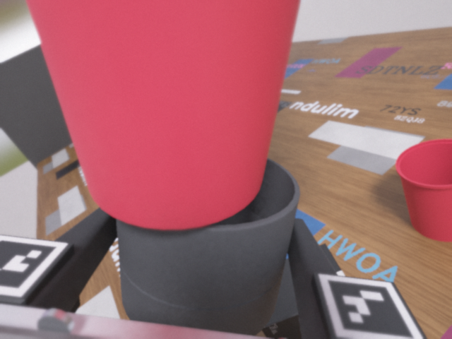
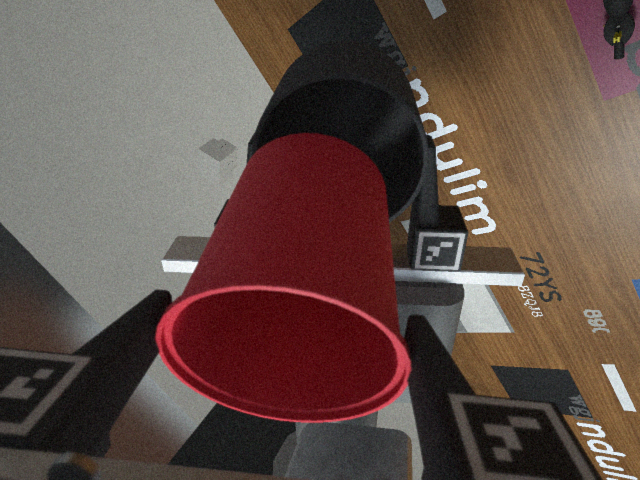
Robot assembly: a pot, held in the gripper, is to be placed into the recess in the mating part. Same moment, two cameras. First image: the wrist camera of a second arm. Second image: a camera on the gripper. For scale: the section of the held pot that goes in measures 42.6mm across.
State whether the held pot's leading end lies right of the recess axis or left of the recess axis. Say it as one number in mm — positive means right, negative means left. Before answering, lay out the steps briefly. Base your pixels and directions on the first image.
Leading end at [178, 169], recess at [209, 175]
Gap along the axis ≈ 4.9 mm
Pushed straight in, it lands at [177, 186]
Its miss has a component of 30.9 px left
Scale that way ≈ 3.7 px/mm
Offset = 30.9 / 3.7 = 8.4 mm
So: -8.4
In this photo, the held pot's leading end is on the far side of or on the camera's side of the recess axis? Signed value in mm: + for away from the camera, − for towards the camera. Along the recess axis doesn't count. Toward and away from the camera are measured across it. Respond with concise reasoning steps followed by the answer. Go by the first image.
The first image: leading end at [178, 169], recess at [209, 175]
The second image: leading end at [313, 197], recess at [338, 164]
Let g be the gap along the axis, d the offset away from the first image's camera, and s the offset to the right in the first image
s ≈ -8.4 mm
In the first image it looks 1.0 mm out along the axis: 0.9 g + 0.44 d + 0.02 s = 1.0
In the second image it looks 10.2 mm out along the axis: 0.43 g - 0.88 d - 0.19 s = 10.2
Solving: g = 4.9 mm, d = -7.4 mm
So: -7.4
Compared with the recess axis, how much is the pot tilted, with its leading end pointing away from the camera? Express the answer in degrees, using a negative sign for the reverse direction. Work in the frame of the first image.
9
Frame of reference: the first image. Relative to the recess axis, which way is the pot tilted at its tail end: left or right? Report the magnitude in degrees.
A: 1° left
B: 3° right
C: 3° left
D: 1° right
C
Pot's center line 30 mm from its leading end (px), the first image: [172, 44]
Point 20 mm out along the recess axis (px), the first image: [214, 105]
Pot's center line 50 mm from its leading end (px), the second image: [286, 344]
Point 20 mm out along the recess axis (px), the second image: [335, 198]
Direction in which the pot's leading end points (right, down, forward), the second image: [0.10, -0.70, 0.71]
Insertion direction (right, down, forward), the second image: [0.08, -0.58, 0.81]
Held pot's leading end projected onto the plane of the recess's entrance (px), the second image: [314, 189]
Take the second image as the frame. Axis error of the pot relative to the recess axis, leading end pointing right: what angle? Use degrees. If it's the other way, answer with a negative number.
1
